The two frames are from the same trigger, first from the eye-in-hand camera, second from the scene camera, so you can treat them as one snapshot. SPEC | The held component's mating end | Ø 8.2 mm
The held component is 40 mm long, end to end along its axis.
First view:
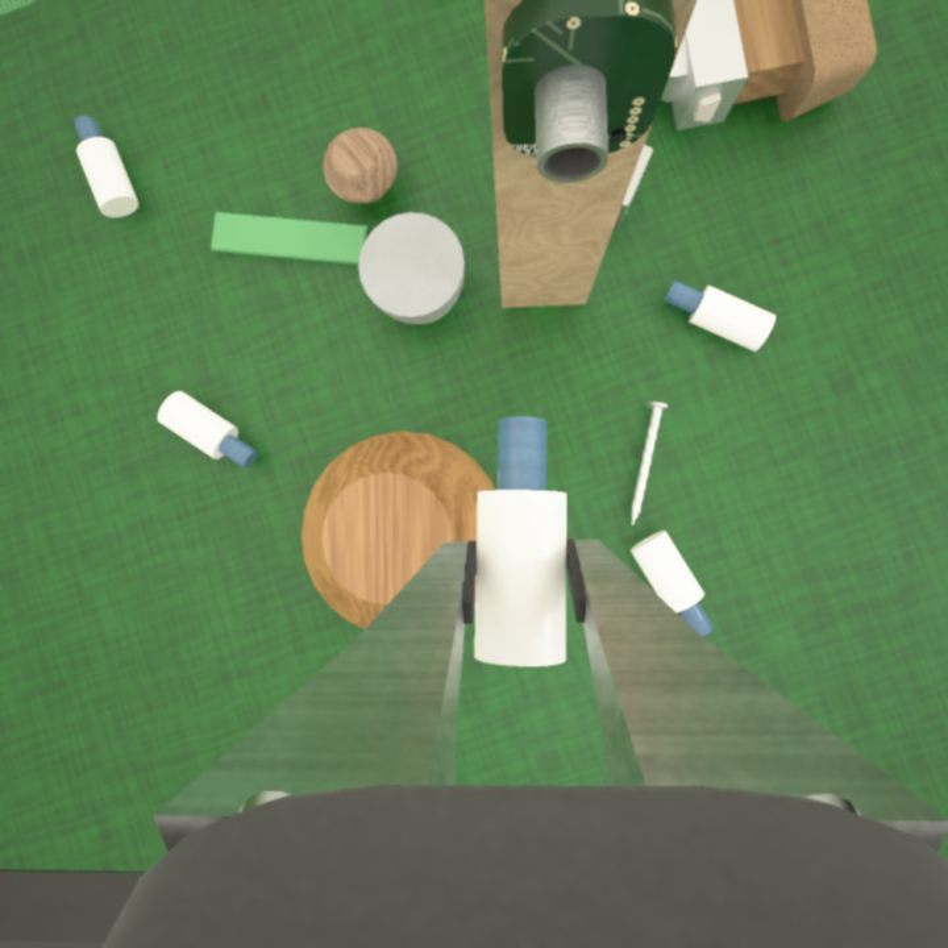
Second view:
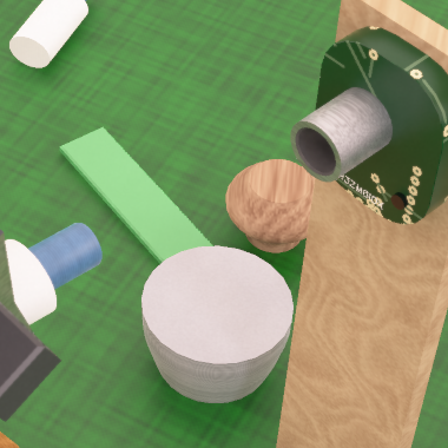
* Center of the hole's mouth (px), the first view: (572, 164)
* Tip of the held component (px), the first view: (522, 421)
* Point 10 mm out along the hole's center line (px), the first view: (573, 219)
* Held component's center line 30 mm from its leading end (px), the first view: (520, 598)
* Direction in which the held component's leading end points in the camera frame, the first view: [0.02, -0.99, 0.10]
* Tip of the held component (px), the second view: (87, 243)
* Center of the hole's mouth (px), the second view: (315, 151)
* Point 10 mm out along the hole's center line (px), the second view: (276, 178)
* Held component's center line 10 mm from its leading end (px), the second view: (40, 269)
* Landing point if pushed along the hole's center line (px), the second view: (276, 121)
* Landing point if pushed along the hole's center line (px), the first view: (516, 165)

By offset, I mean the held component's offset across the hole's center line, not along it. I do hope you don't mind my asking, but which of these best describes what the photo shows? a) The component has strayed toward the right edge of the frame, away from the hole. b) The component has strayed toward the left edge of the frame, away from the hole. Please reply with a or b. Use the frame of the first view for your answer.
b

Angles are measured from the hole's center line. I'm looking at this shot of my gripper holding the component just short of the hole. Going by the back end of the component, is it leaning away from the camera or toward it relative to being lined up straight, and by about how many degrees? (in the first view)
Toward the camera, 3.4°

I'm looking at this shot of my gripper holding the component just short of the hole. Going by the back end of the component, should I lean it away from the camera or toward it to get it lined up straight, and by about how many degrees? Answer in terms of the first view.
Away from the camera, 3.4°

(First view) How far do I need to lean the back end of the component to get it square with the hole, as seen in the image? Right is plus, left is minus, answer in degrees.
1.8°

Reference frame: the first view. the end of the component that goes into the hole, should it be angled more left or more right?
left
